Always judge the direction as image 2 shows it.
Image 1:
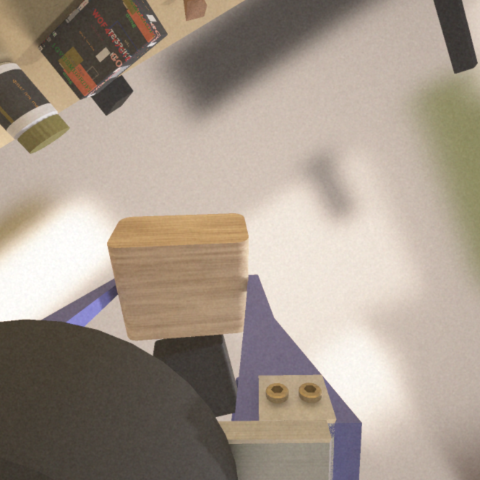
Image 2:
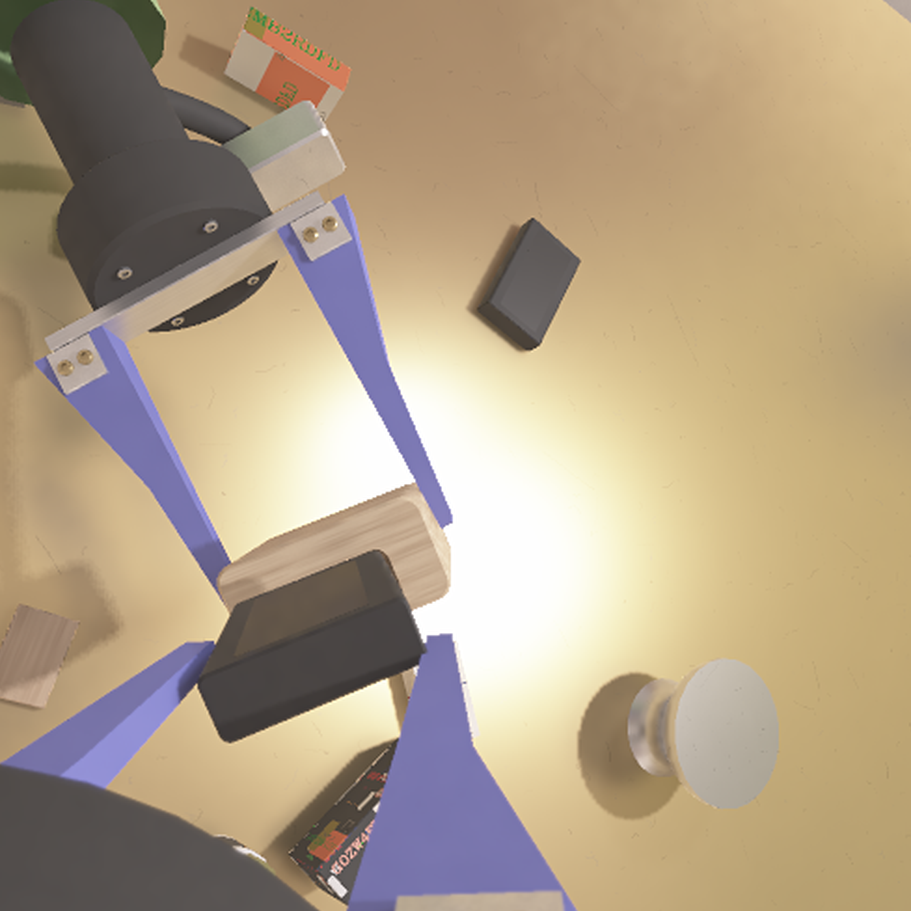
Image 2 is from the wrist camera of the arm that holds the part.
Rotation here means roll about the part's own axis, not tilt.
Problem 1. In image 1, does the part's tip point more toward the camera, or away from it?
toward
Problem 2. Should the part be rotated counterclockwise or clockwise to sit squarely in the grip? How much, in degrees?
clockwise, 18°
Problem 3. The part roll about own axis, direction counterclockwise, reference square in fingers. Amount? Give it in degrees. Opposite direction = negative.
18
